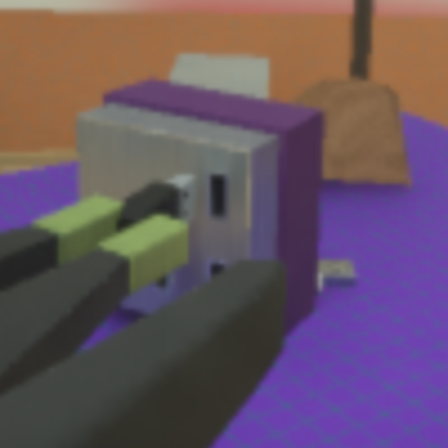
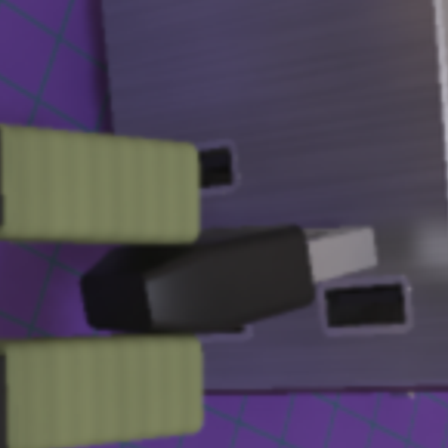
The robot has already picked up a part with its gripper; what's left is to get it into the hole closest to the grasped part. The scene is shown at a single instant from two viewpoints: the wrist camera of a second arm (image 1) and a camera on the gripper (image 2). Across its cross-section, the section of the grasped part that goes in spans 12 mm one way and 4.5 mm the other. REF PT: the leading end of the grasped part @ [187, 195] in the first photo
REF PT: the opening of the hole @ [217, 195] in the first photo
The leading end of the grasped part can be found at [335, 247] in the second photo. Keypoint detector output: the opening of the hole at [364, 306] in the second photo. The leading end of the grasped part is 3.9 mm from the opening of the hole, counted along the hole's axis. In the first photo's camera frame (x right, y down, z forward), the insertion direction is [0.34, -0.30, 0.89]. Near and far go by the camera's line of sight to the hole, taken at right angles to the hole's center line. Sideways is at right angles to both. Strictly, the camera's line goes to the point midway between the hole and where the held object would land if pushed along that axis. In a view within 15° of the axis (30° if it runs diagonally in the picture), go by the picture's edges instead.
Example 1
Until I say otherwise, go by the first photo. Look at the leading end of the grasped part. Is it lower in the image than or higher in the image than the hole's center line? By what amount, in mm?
Higher, 4 mm
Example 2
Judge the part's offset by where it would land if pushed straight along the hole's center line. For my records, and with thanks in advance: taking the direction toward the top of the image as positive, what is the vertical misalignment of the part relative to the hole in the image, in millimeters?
+4 mm
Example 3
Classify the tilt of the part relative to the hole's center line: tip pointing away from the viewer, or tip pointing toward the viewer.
Away
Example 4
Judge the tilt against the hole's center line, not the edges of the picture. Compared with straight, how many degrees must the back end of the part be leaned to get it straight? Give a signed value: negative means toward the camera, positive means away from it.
+7°
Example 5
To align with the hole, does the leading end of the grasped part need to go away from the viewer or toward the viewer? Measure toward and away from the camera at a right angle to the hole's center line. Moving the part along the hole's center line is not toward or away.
Toward
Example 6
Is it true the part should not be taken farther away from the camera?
Yes
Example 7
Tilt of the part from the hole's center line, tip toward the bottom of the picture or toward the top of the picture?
Up
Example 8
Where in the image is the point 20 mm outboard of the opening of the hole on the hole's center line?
[174, 220]
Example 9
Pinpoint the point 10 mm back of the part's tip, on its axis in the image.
[170, 207]
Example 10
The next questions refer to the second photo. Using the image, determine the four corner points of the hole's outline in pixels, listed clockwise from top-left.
[324, 288], [403, 282], [406, 324], [327, 328]
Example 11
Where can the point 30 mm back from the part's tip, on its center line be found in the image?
[129, 298]
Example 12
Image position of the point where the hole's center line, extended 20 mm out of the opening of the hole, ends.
[235, 318]
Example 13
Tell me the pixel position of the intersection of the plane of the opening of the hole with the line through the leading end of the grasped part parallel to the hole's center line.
[358, 246]
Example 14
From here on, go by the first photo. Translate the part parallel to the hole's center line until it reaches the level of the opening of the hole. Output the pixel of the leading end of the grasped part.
[195, 191]
